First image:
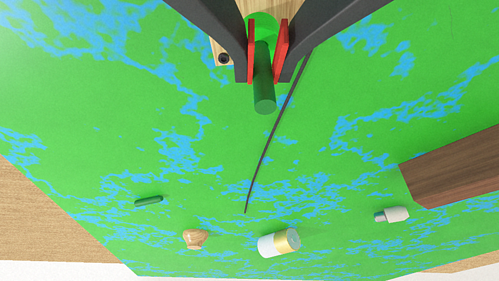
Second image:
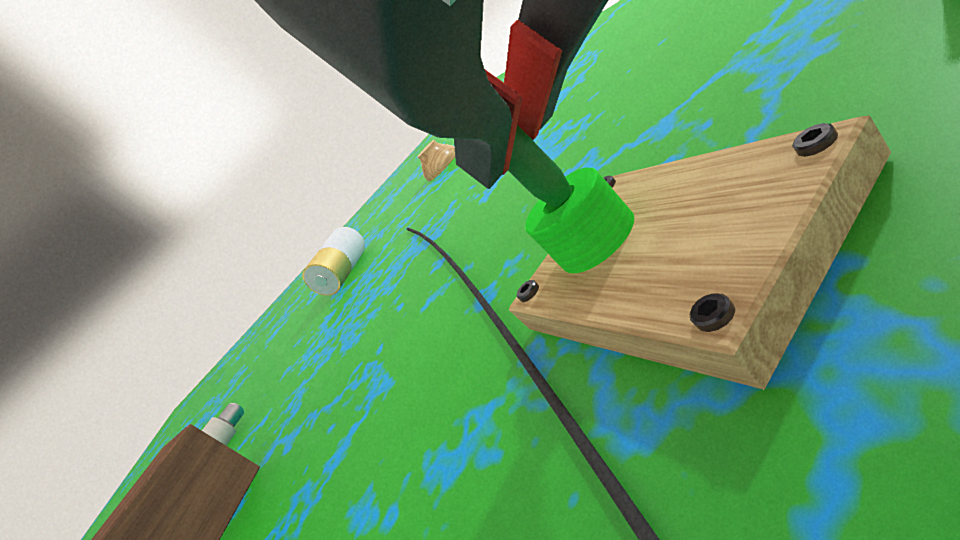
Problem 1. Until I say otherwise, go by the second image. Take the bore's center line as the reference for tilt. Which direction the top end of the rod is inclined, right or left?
It is inclined to the left.

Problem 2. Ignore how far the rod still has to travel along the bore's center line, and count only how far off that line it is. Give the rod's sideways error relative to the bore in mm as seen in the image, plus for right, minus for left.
+0.8 mm

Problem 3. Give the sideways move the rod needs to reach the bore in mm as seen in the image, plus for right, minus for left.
-0.8 mm

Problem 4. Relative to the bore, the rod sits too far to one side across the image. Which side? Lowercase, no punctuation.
right

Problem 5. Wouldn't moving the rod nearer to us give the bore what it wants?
No

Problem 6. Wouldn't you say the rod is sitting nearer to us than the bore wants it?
Yes
